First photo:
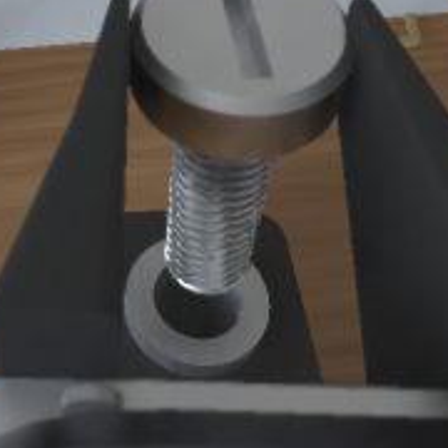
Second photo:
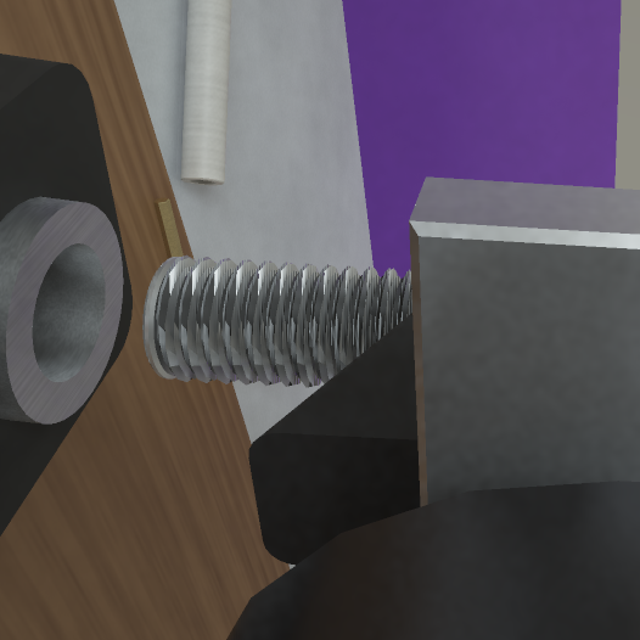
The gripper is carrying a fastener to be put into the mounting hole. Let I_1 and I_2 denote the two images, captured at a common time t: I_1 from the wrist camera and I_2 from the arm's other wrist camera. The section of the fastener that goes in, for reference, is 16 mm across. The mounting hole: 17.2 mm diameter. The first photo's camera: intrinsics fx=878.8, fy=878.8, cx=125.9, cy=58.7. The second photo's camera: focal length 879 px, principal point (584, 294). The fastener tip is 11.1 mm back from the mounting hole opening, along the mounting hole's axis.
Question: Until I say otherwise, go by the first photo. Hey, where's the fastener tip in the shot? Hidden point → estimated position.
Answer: (207, 258)

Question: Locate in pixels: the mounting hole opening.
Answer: (198, 296)

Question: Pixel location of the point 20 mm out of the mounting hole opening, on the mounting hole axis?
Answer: (216, 238)

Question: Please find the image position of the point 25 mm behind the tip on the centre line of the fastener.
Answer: (220, 174)

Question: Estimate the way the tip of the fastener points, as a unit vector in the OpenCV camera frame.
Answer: [-0.01, 0.70, 0.71]

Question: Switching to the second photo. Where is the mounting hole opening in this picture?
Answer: (71, 312)

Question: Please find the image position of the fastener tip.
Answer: (169, 317)

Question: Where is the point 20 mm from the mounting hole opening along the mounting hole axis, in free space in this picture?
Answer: (237, 333)

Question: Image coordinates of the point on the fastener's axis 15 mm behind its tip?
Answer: (290, 324)

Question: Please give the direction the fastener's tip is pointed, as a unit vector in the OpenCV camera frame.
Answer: [-1.00, -0.06, -0.03]

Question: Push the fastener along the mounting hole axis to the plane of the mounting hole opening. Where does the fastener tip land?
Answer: (78, 305)

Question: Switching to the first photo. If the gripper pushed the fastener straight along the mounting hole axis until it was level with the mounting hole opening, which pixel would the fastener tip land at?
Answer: (197, 289)

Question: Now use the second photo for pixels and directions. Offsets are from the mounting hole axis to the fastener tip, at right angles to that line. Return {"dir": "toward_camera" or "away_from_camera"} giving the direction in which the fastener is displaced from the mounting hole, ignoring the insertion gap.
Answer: {"dir": "away_from_camera"}

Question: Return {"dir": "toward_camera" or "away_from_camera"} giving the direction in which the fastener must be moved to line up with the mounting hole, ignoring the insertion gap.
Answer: {"dir": "toward_camera"}

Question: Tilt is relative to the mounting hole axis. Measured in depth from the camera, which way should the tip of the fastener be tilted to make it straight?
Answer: Toward the camera

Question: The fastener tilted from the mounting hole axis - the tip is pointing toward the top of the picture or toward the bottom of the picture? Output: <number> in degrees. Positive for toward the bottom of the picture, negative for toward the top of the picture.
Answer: 4

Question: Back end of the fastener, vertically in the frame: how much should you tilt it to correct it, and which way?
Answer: 4°, down

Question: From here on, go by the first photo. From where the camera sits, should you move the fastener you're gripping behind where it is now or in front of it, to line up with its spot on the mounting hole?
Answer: In front
